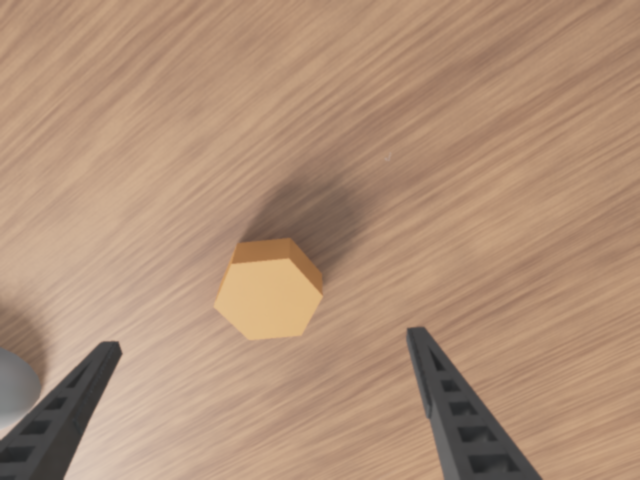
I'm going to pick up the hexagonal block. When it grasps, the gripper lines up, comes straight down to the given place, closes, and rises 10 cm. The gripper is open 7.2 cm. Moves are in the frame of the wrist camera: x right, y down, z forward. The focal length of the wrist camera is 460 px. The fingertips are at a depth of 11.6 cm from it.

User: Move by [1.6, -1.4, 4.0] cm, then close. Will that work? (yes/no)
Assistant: no
